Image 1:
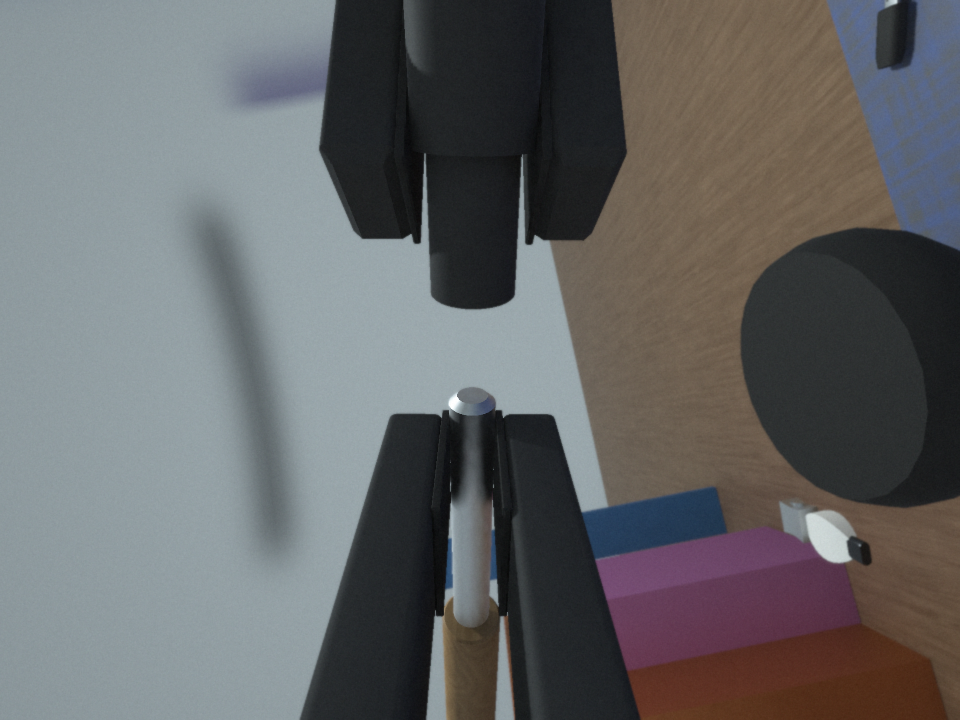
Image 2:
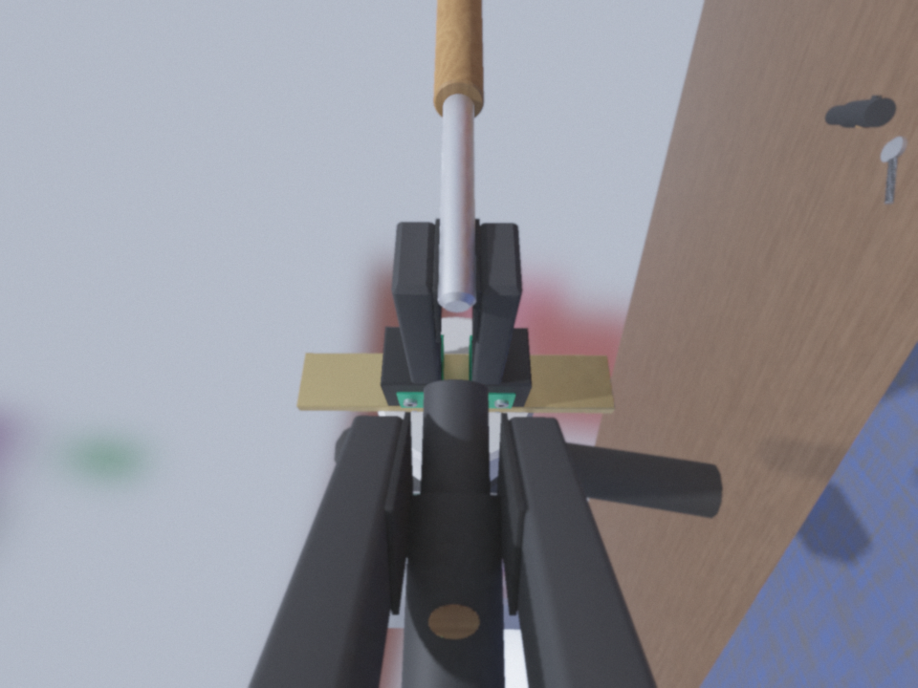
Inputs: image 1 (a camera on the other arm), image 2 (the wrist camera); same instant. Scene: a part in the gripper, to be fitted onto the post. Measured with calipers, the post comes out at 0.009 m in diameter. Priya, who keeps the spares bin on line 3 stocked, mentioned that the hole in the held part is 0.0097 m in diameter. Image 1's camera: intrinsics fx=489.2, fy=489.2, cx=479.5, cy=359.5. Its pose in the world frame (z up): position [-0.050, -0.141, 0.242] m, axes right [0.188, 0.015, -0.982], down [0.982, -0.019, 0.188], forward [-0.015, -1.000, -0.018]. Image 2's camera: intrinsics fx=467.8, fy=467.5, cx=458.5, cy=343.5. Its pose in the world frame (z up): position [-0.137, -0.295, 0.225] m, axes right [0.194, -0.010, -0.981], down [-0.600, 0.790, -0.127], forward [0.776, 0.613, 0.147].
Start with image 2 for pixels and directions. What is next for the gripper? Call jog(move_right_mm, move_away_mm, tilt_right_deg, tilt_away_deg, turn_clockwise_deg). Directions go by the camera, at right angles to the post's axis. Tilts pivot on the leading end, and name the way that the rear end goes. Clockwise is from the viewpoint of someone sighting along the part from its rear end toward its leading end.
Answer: jog(0.0, 0.1, 0, 0, 0)
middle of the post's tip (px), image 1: (472, 395)
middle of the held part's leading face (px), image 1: (472, 293)
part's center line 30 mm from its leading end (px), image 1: (473, 93)
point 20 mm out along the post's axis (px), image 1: (472, 296)
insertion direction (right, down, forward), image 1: [-0.01, 0.88, 0.48]
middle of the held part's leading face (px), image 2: (456, 389)
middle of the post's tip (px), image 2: (456, 306)
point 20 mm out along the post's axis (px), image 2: (456, 387)
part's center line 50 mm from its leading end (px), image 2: (453, 655)
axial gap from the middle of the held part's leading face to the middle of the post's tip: 20 mm
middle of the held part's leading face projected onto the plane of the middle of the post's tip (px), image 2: (456, 306)
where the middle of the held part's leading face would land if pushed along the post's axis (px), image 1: (472, 394)
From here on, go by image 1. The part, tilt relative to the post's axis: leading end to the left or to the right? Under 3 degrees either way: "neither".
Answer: neither
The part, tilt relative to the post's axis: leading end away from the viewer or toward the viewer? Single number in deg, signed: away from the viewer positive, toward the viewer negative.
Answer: 0
